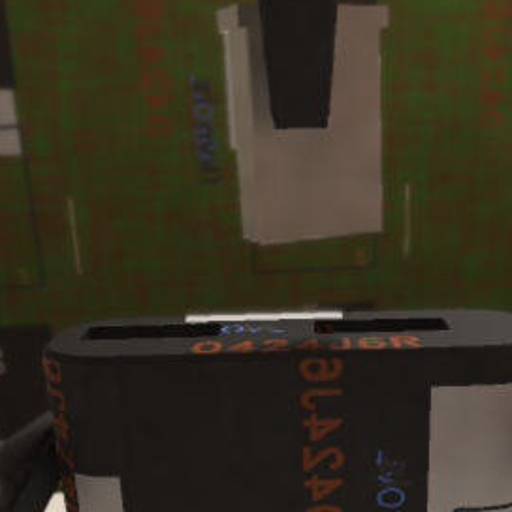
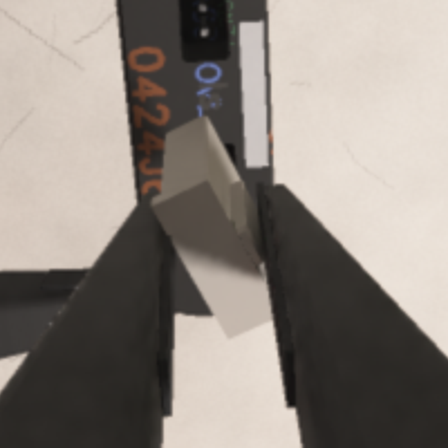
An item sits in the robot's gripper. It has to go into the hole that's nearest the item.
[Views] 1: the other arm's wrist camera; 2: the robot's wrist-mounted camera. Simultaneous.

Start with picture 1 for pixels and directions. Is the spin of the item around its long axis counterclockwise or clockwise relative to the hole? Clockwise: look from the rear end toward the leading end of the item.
Counterclockwise
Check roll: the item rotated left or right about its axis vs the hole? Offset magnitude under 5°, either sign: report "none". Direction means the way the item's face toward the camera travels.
Right
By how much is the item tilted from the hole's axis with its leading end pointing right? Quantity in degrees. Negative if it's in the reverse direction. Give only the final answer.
+1
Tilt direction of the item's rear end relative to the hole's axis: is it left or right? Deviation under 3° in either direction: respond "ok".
ok
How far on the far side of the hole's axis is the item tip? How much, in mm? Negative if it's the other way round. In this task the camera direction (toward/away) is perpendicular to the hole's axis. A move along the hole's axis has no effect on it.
-0.5
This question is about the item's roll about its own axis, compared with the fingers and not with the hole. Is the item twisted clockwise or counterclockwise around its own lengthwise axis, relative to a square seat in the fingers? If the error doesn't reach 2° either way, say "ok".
Counterclockwise
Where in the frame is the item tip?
x=313, y=235
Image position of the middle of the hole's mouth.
x=380, y=325
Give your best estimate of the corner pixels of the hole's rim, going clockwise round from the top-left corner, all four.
x=313, y=320, x=442, y=317, x=451, y=330, x=314, y=333
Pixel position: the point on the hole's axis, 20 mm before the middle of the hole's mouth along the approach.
x=381, y=145
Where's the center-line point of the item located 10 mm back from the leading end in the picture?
x=309, y=141
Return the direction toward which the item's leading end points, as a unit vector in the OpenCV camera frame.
[0.04, 0.93, 0.36]
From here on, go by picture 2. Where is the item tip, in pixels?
x=213, y=176
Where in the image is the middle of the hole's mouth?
x=215, y=198
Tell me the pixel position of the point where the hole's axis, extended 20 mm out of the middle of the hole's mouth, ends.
x=219, y=270
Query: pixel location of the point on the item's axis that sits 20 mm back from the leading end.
x=217, y=250
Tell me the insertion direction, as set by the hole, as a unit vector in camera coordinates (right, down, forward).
[-0.05, -0.42, 0.90]
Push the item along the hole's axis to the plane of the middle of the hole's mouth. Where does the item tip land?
x=211, y=145
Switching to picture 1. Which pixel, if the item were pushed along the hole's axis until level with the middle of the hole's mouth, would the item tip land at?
x=315, y=327
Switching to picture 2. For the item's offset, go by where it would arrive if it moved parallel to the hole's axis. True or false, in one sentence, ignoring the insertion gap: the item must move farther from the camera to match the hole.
True, it must move farther from the camera.
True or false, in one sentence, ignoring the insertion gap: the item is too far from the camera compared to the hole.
False, it is not too far from the camera.
